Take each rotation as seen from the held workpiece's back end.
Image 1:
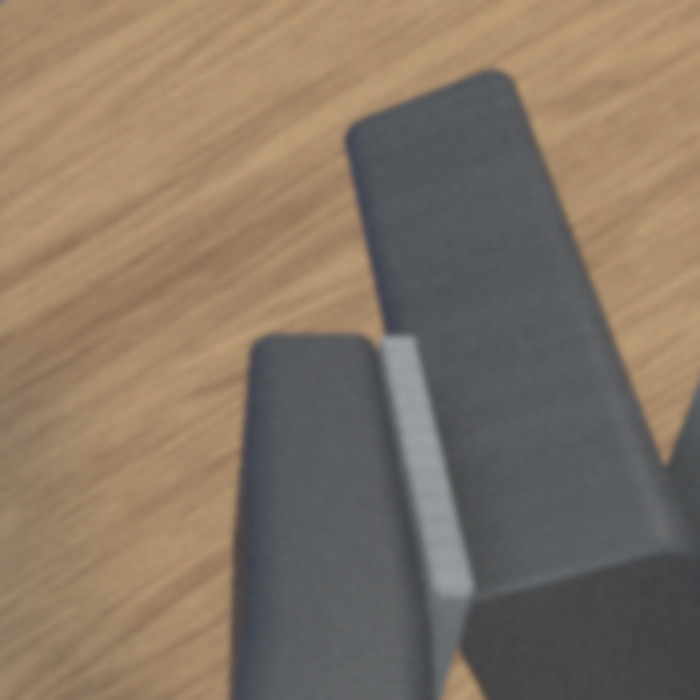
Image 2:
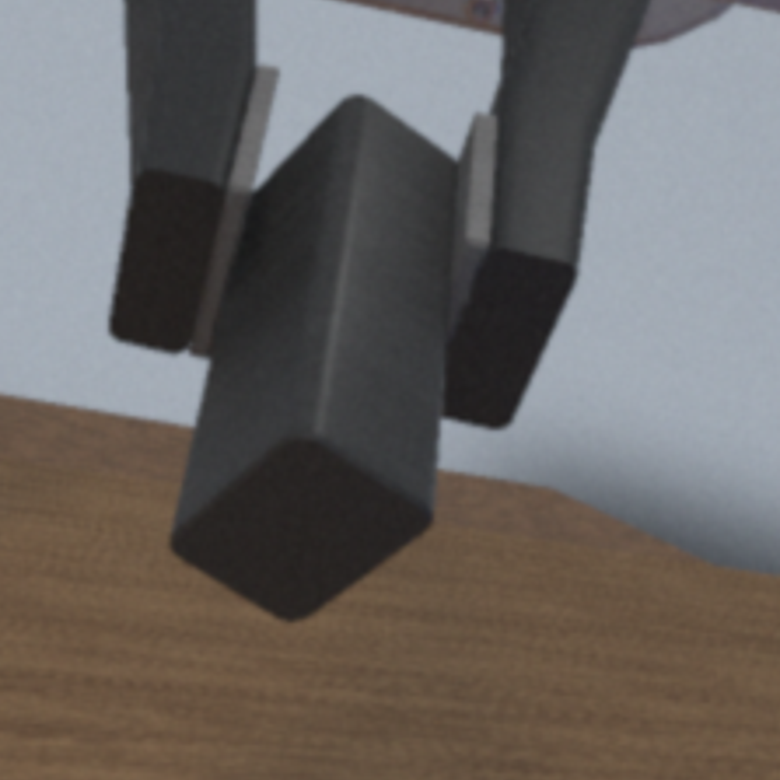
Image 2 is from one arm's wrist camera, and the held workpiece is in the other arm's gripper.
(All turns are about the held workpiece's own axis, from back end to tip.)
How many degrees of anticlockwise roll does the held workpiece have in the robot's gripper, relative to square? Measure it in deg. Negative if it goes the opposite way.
25
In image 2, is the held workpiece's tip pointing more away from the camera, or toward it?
Toward
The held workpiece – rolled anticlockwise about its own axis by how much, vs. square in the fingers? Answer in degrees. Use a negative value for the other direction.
25
